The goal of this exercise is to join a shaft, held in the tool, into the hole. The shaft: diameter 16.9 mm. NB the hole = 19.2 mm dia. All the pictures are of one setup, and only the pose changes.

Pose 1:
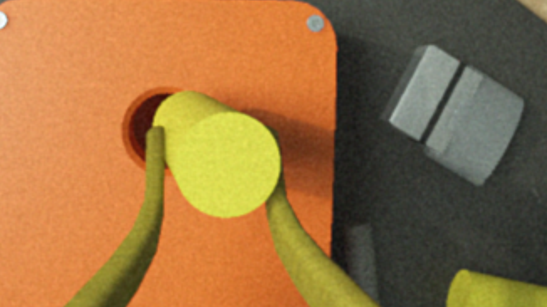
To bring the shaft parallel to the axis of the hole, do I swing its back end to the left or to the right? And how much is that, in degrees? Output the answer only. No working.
left, 5°
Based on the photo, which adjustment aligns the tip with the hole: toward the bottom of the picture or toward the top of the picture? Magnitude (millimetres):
down, 1.8 mm
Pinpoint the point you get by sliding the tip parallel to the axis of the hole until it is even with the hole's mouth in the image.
[189, 124]
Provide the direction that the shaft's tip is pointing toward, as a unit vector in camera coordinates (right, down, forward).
[-0.11, -0.16, 0.98]

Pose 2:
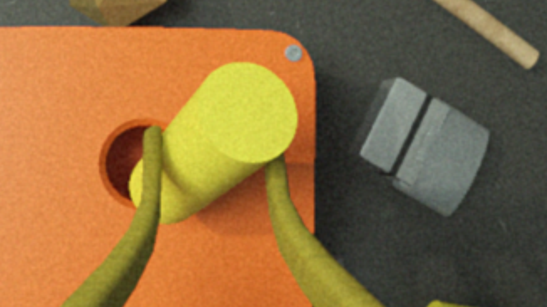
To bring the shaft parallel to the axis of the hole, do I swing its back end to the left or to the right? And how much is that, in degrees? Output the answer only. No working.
left, 9°
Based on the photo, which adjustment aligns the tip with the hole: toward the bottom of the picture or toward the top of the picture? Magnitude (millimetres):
up, 5.0 mm
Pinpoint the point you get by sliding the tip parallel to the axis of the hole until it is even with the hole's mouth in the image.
[162, 185]
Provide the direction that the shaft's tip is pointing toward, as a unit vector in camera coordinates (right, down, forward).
[-0.27, 0.26, 0.93]

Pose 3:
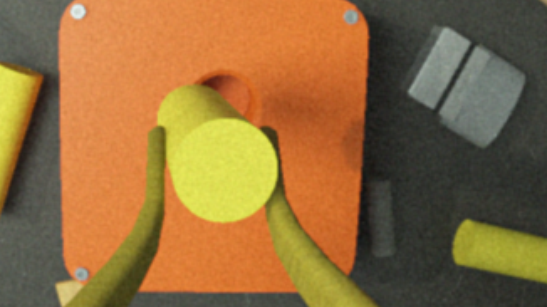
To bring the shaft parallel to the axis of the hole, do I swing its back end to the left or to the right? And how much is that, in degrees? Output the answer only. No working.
left, 4°
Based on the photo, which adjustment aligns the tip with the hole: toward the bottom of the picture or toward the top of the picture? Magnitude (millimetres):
down, 3.4 mm
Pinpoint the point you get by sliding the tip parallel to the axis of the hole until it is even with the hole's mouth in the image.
[190, 95]
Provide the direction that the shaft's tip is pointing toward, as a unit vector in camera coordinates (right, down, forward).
[-0.09, -0.21, 0.97]

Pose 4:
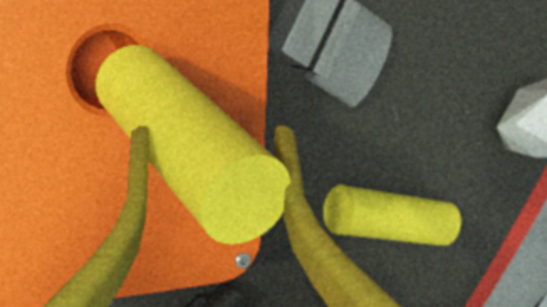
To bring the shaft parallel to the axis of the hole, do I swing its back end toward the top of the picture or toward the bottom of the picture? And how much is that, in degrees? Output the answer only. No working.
up, 15°
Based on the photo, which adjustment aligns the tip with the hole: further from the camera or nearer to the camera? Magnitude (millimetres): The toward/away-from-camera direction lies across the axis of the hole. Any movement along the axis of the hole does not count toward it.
nearer, 1.5 mm
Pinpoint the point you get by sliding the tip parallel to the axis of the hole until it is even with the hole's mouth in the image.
[116, 76]
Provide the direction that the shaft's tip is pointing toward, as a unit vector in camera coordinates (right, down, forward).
[-0.41, -0.46, 0.79]

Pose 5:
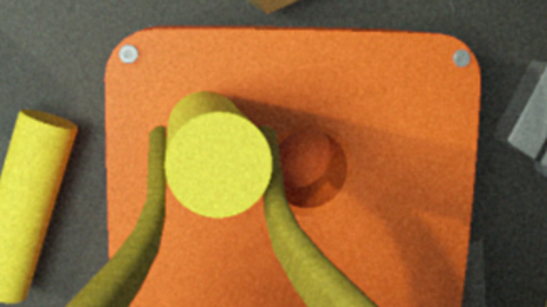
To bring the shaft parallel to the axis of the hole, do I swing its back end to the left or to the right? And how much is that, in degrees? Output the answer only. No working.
0°
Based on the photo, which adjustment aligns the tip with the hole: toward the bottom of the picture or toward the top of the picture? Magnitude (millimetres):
down, 10.7 mm
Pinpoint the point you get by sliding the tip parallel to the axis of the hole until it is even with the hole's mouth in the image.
[204, 126]
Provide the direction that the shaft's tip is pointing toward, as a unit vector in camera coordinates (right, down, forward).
[-0.02, -0.16, 0.99]

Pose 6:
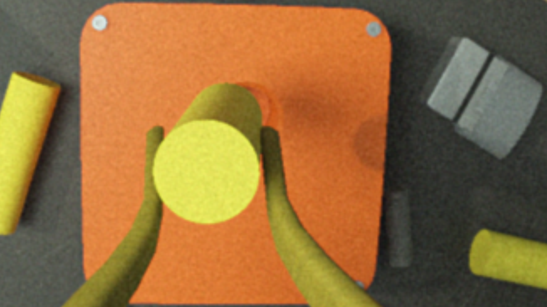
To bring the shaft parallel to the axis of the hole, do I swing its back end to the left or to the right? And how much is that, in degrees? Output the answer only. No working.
right, 7°
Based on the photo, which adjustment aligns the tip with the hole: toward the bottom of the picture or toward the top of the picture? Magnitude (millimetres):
down, 7.2 mm
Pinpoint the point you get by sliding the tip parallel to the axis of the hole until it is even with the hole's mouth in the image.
[216, 95]
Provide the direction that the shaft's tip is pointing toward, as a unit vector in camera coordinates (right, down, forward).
[0.11, -0.22, 0.97]
